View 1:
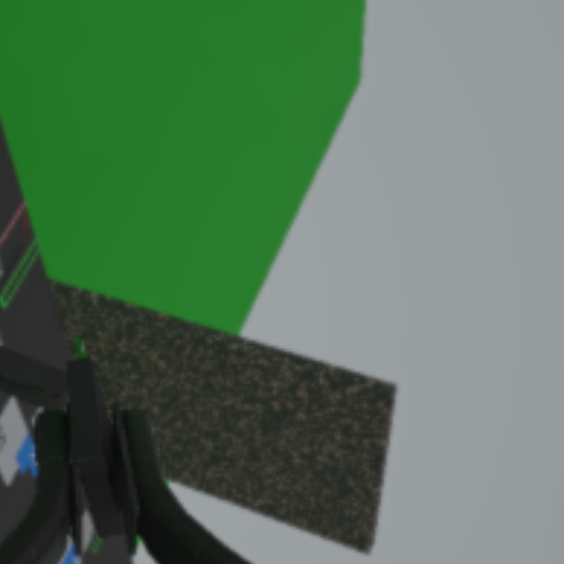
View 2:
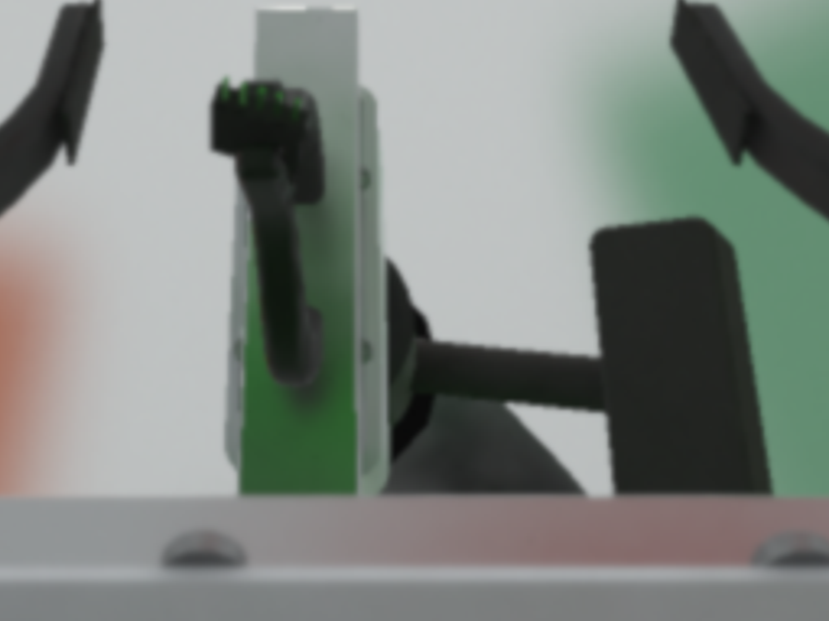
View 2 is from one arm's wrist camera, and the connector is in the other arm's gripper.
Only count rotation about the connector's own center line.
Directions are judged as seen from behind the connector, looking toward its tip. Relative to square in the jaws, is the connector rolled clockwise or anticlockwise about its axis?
anticlockwise

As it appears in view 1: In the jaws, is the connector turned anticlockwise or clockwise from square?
anticlockwise
